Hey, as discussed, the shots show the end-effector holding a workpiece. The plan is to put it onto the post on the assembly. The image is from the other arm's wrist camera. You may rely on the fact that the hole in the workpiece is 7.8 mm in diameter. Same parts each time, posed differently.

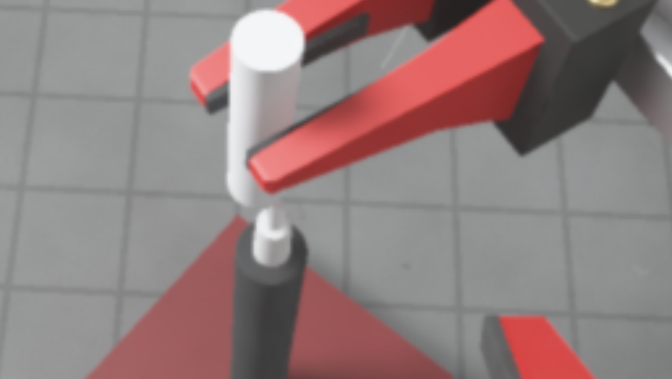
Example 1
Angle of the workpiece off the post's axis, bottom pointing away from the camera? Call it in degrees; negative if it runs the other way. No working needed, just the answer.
0
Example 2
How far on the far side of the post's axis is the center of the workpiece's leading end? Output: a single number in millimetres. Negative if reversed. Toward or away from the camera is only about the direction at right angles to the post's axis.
3.9
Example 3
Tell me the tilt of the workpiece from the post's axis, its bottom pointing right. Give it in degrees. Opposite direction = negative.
0
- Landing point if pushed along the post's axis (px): [257, 182]

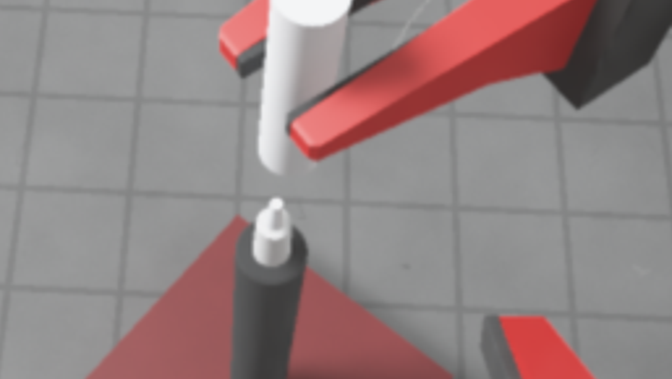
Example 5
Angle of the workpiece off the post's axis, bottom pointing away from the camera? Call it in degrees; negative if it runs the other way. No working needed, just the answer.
2
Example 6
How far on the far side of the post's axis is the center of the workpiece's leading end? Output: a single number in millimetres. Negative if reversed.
1.5
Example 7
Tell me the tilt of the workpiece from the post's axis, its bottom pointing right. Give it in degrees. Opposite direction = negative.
-1
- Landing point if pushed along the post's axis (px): [284, 197]

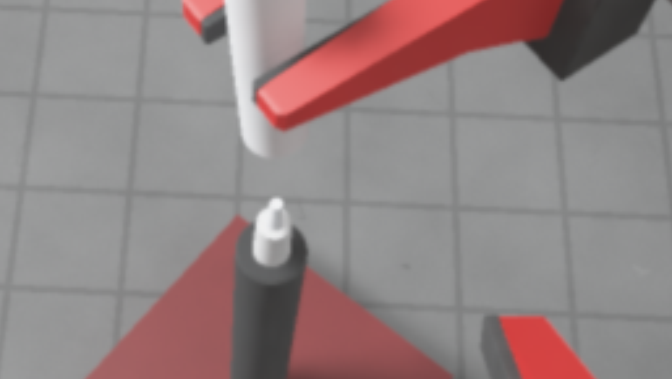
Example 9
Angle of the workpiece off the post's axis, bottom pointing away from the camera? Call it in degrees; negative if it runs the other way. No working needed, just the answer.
-2
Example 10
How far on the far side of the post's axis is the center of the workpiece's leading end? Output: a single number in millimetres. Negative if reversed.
-1.1
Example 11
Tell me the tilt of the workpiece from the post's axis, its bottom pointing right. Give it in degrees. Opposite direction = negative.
5
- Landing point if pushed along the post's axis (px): [268, 208]

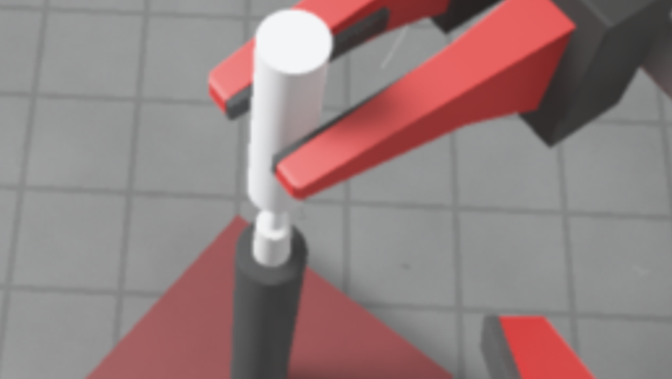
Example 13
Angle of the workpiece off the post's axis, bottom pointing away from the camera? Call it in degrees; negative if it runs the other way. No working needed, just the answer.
0
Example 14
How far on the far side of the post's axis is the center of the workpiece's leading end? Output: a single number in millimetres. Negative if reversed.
0.0
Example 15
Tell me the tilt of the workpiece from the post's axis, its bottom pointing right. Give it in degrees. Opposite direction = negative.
0
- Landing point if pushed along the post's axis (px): [276, 203]

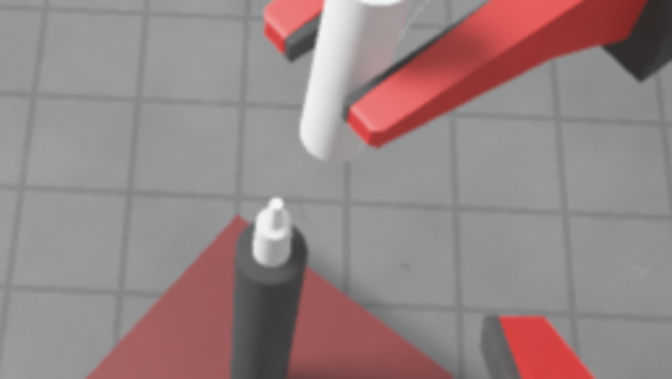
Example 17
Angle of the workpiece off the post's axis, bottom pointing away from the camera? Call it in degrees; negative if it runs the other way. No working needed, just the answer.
3
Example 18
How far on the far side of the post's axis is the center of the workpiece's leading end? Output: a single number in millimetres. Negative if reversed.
-1.3
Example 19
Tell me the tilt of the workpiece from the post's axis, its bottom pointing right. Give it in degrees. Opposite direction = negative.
-2
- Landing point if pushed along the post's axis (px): [318, 216]

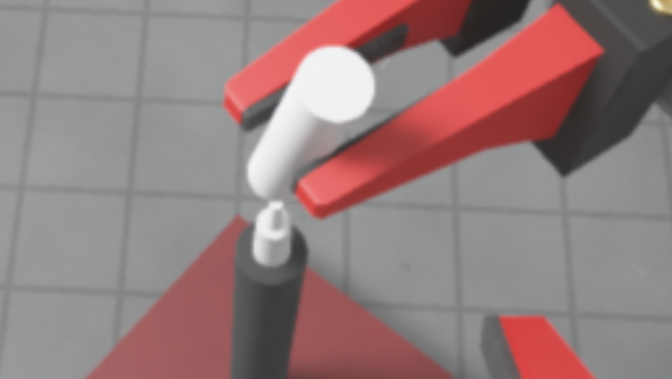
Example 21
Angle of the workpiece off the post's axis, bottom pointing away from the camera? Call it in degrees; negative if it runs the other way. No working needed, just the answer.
12
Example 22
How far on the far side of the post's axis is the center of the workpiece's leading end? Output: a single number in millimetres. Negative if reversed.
-0.2
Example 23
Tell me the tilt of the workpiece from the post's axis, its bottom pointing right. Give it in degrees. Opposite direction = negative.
-8
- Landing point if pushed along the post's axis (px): [275, 204]

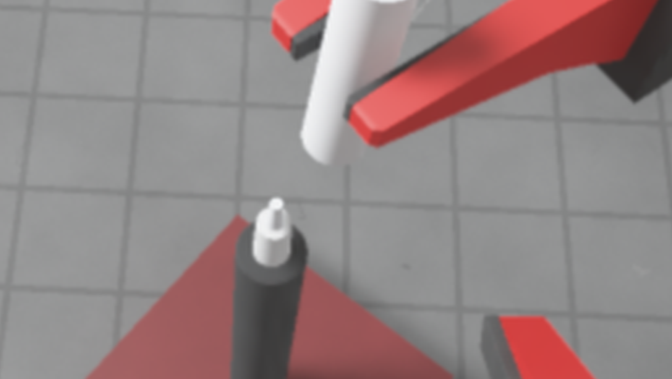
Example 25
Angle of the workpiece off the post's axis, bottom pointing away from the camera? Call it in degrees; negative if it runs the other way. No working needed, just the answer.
1
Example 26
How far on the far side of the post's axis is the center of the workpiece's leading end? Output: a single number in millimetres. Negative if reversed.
-0.4
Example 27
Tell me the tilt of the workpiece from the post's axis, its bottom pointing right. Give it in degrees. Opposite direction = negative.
-3
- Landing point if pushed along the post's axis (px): [321, 212]
